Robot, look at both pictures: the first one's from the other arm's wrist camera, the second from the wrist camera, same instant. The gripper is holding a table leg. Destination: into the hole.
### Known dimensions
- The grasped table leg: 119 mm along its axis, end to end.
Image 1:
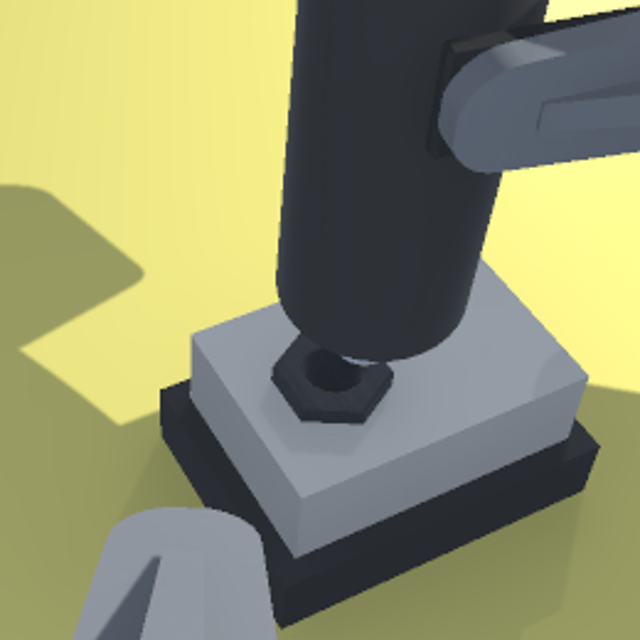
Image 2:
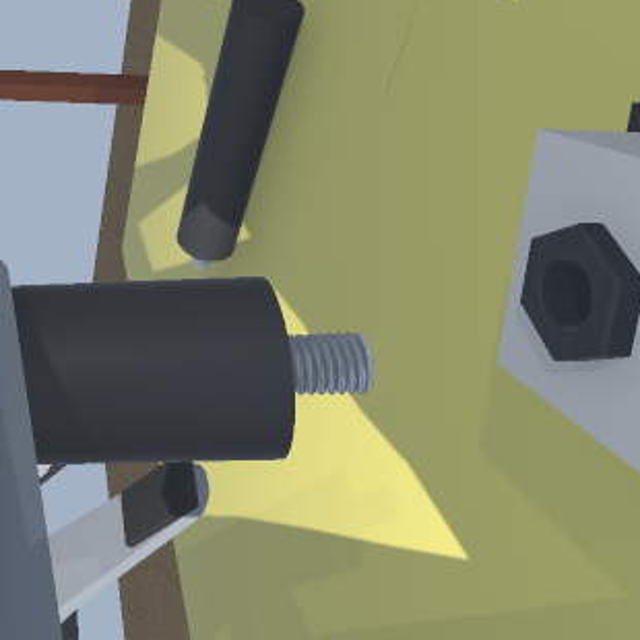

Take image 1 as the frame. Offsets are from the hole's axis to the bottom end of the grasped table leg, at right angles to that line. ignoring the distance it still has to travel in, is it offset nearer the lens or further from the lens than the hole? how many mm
nearer the lens, 13.1 mm
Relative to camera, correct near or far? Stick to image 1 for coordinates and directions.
Far
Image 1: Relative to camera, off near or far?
Near
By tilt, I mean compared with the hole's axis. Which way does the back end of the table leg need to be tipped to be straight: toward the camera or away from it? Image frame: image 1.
The back end needs to be tipped away from the camera.
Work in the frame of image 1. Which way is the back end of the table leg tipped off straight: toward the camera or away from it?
The back end is tipped toward the camera.
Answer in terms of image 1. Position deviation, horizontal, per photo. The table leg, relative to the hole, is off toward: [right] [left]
Right
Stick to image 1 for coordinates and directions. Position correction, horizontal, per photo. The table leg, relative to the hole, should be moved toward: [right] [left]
Left
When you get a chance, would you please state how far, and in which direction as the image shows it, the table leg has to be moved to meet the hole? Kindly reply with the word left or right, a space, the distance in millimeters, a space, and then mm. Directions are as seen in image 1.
left 3.4 mm
